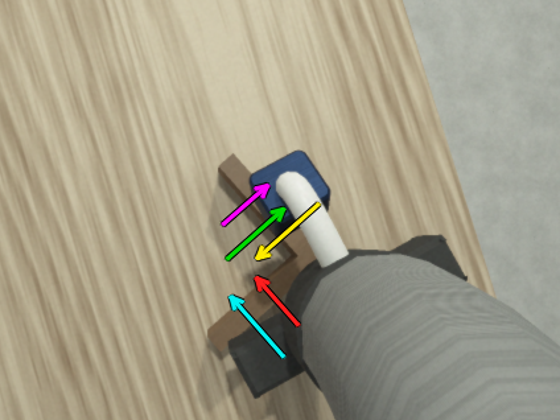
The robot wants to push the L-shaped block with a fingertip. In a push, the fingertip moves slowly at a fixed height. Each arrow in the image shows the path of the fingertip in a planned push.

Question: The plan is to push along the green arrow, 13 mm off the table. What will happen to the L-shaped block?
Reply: It slides, and turns clockwise by about 15° (seen from above).
